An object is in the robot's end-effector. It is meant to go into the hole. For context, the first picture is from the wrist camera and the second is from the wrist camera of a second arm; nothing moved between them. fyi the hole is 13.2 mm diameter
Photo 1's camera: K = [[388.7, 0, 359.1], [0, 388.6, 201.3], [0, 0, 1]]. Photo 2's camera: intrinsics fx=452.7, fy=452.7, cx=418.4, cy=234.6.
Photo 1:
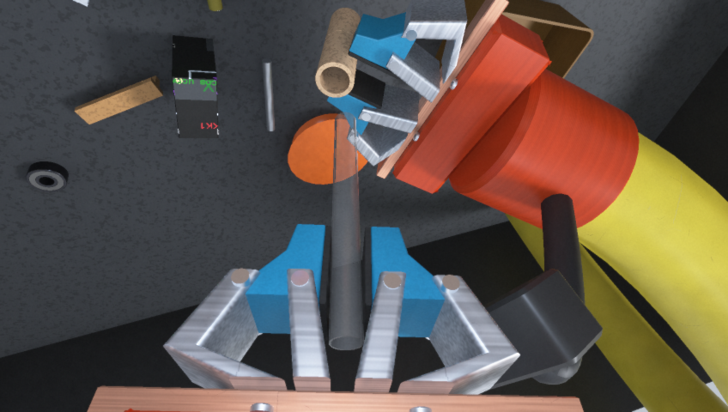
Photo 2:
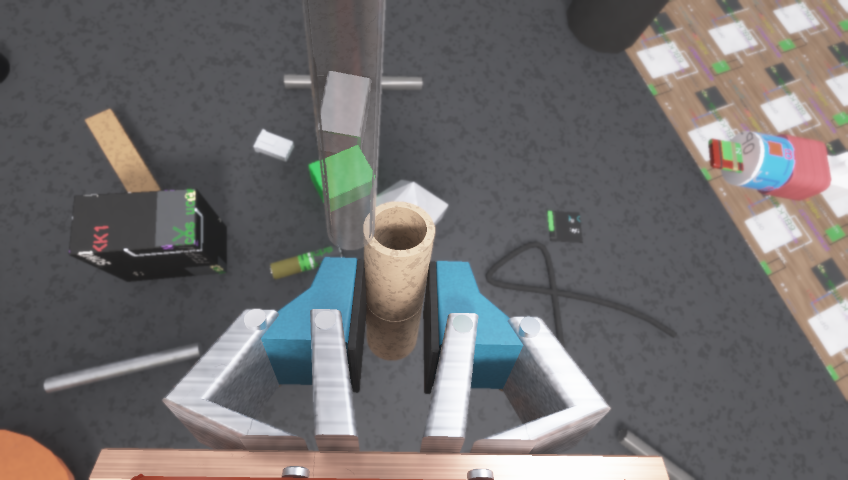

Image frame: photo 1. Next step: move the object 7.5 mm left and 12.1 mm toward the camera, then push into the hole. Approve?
No. Swing the object's back end 5° left, pivoting on its tip. Then make that move, and guide it straight in.

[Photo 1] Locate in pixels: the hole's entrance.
(334, 80)

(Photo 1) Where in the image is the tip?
(345, 121)

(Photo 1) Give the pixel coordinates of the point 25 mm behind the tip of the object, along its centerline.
(345, 158)

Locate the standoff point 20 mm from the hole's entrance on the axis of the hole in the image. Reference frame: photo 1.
(329, 106)

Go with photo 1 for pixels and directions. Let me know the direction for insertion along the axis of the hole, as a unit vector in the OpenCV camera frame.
[0.06, -0.73, 0.68]

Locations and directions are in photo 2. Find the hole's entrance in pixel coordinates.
(399, 227)

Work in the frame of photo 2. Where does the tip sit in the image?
(351, 229)

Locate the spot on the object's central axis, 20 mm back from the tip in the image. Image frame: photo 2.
(349, 163)

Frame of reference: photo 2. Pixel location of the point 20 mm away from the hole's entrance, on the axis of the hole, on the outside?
(403, 165)

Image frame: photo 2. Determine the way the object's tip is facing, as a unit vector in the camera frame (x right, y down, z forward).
[-0.11, 0.55, 0.83]

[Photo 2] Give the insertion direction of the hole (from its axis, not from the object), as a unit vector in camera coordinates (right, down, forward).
[-0.08, 0.62, 0.78]

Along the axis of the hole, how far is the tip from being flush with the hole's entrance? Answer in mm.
11.1 mm

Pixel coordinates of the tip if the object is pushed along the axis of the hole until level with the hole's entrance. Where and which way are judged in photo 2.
(353, 261)

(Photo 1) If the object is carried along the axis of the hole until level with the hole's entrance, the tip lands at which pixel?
(347, 107)

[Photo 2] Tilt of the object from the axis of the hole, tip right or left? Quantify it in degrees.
2° left

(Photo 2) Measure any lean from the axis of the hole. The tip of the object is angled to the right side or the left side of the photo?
It is angled to the left side.
